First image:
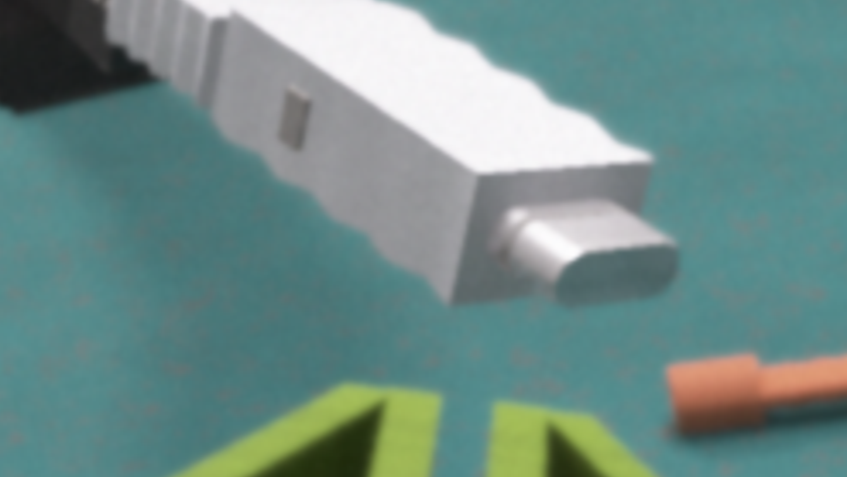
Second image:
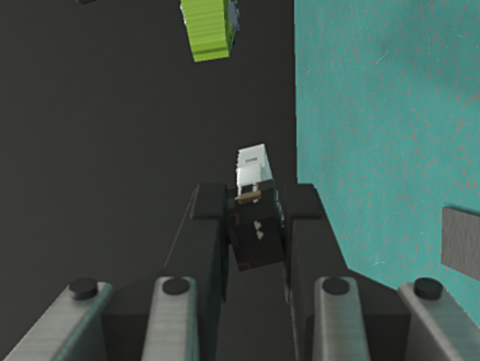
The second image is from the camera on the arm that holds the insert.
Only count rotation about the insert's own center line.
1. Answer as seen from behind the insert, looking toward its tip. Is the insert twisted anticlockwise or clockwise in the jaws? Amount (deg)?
Anticlockwise, 14.5 deg
